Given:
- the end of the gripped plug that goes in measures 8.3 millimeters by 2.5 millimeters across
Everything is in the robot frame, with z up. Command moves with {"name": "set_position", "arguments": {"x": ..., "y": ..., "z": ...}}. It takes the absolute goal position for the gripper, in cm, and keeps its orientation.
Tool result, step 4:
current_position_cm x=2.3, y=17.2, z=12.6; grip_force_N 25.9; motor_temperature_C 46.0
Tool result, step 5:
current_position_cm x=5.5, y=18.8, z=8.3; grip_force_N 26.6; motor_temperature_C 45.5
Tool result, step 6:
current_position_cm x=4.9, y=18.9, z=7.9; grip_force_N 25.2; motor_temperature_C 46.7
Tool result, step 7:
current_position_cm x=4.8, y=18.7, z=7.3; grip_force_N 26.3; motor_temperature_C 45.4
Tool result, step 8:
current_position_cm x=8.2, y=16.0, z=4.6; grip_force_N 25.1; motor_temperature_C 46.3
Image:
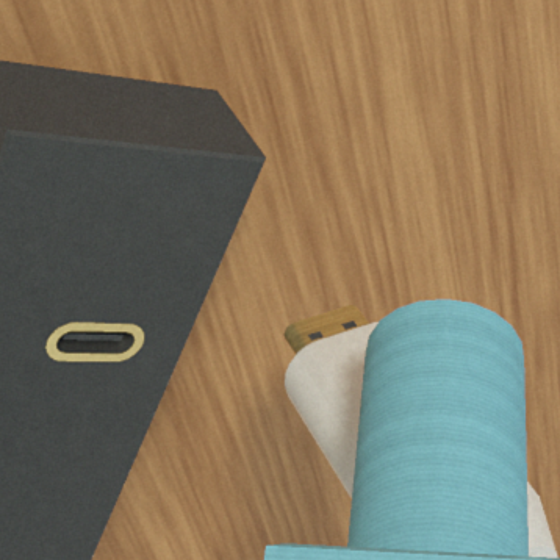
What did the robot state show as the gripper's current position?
x=8.2, y=16.0, z=4.6

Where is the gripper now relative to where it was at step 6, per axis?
x=3.3, y=-2.9, z=-3.3

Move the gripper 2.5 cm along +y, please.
{"name": "set_position", "arguments": {"x": 8.2, "y": 18.5, "z": 4.6}}
